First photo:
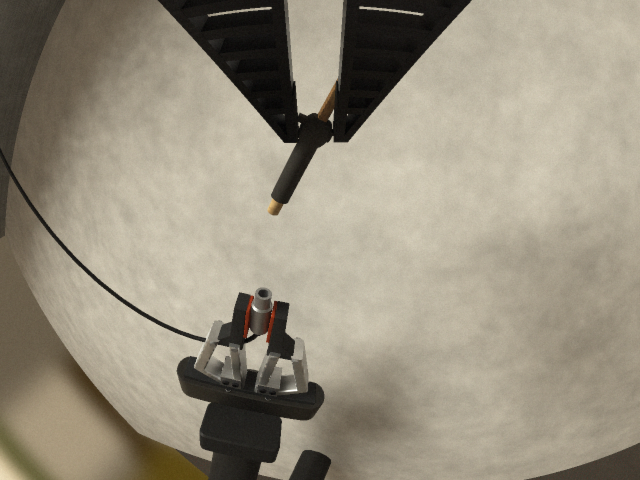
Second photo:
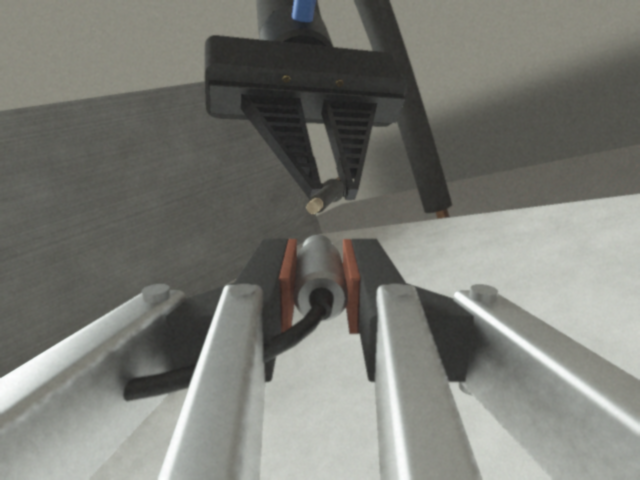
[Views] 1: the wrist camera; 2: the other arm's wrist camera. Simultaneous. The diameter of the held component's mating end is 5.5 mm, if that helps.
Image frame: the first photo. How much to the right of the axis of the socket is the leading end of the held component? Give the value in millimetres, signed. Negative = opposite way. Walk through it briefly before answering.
Tip at (272, 211), socket at (263, 293)
Gap along the axis ≈ 54.2 mm
Pushed straight in, it lands at (261, 293)
Its miss has a component of 2.4 px to the left
Scale that way ≈ 1.77 px/mm
Offset = 2.4 / 1.77 = 1.4 mm
=> -1.4
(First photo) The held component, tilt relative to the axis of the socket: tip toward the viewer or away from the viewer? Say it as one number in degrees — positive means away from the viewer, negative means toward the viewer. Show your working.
If it were straight, the held component would be seen about 58° from end-on
It's seen about 58° from end-on
Its rear end leans 58 - 58 = 0°
=> 0
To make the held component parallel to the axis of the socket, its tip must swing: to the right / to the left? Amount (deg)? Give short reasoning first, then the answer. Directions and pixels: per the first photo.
Tip at (272, 211)
50 mm back along its center line: (324, 113)
If it were straight, that would be at (292, 102)
The difference has a component of 33.7 px to the right
At about 2.62 px/mm, that's 33.7 / 2.62 = 12.9 mm
Its rear end leans asin(12.9 / 50) = 15° that way, so its tip points to the left
=> right, 15 deg
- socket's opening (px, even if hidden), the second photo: (318, 249)
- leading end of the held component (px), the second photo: (312, 207)
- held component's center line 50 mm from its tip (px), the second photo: (335, 188)
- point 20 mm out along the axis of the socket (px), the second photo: (317, 231)
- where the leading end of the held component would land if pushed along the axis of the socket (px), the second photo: (313, 248)
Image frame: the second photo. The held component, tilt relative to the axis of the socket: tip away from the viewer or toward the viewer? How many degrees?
toward, 1 deg
